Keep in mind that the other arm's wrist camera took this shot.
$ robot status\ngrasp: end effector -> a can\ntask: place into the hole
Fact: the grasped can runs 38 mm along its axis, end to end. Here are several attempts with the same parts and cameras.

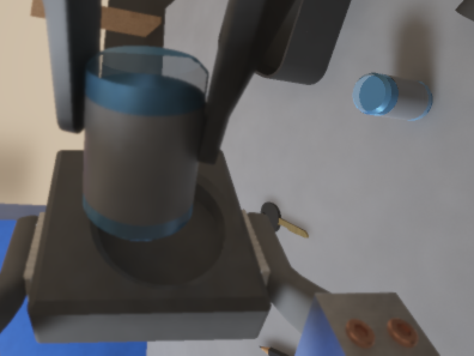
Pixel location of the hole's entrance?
[161, 215]

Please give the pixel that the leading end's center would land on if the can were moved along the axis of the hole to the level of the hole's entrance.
[136, 230]

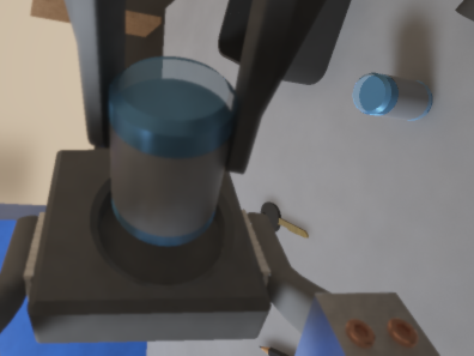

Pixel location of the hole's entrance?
[161, 215]

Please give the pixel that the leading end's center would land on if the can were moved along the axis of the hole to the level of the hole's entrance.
[161, 215]

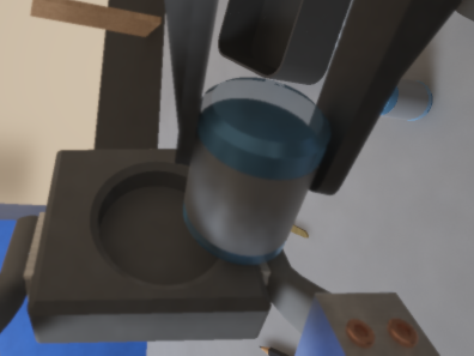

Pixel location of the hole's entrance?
[161, 215]

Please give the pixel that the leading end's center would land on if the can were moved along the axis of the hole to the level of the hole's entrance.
[231, 222]

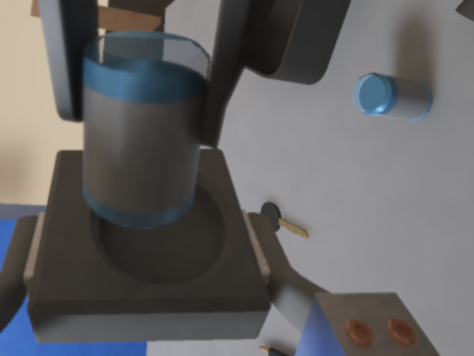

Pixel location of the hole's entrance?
[161, 215]

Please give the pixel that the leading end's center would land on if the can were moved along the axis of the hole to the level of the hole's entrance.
[136, 226]

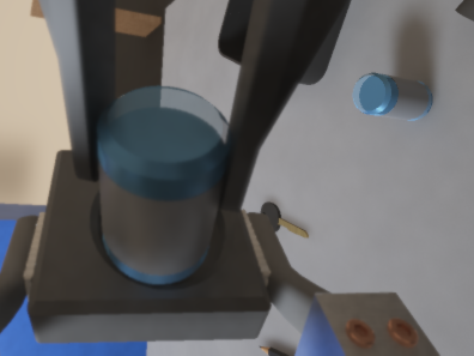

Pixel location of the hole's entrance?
[161, 215]

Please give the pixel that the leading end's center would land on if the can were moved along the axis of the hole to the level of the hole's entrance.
[155, 238]

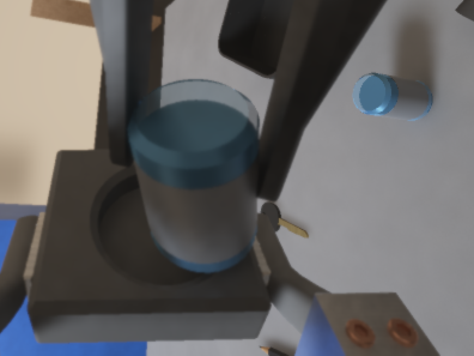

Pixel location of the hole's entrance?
[161, 215]

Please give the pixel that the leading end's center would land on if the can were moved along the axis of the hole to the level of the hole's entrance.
[201, 229]

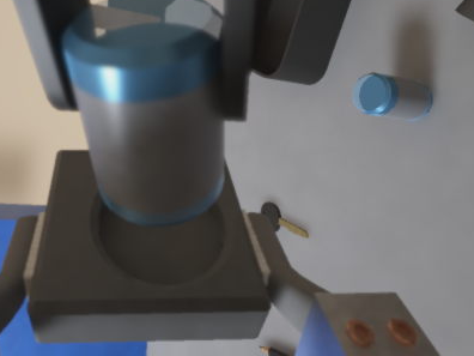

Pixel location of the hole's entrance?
[161, 215]

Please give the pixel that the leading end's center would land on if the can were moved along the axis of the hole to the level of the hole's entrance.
[155, 243]

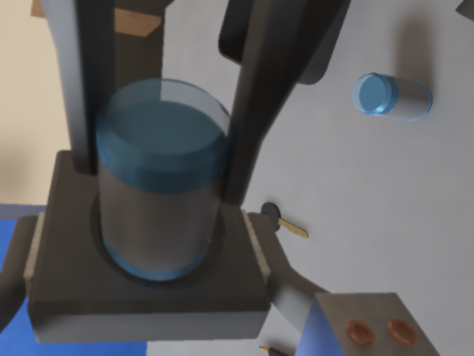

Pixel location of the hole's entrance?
[161, 215]

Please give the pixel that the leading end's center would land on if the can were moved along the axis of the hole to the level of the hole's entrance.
[154, 239]
